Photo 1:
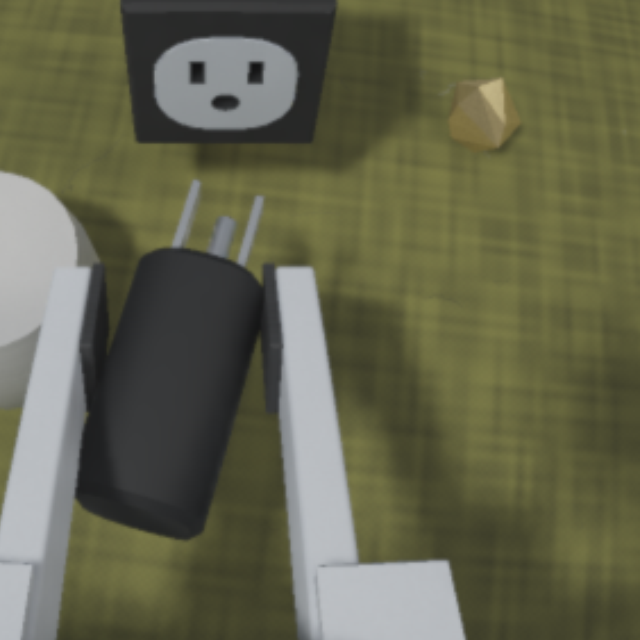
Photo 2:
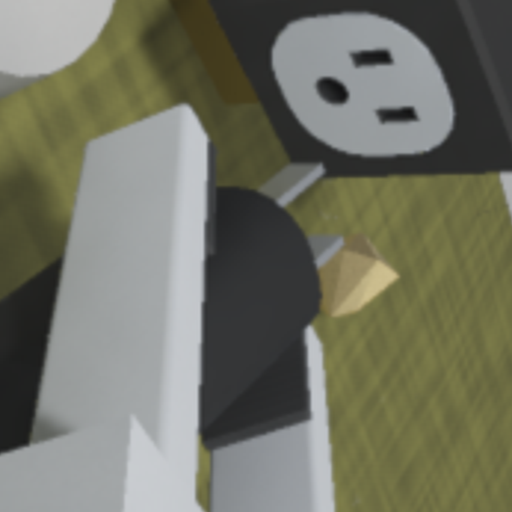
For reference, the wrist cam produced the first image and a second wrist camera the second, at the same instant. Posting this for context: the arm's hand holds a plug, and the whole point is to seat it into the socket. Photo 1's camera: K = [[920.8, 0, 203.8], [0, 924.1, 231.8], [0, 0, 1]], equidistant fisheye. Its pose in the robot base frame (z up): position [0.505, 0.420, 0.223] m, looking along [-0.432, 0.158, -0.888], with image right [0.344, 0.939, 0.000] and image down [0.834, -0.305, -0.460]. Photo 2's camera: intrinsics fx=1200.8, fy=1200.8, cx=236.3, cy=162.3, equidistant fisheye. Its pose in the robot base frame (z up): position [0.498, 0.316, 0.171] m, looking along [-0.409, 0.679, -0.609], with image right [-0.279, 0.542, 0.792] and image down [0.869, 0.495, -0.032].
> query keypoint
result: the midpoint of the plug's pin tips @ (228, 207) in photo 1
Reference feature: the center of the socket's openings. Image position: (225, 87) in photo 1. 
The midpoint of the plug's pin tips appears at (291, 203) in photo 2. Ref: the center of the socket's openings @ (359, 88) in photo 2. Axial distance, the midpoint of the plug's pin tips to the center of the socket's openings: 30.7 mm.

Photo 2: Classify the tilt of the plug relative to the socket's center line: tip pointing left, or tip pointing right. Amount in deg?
Right, 12°

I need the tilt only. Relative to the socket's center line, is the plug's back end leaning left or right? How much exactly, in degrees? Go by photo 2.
Left, 12°
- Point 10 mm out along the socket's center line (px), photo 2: (337, 123)
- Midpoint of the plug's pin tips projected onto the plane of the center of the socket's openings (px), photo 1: (226, 84)
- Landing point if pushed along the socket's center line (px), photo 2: (364, 88)

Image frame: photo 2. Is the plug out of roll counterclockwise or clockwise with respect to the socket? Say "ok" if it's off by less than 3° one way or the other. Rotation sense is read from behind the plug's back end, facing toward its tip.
ok
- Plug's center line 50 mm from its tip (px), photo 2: (95, 368)
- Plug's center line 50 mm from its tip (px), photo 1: (157, 441)

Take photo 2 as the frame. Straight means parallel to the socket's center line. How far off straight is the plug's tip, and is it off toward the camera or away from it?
10°, away from the camera

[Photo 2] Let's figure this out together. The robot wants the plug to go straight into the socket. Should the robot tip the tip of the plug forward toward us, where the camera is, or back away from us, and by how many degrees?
Forward toward us, 10 degrees.
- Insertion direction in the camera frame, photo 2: [0.45, -0.65, 0.62]
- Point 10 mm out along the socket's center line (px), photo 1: (226, 124)
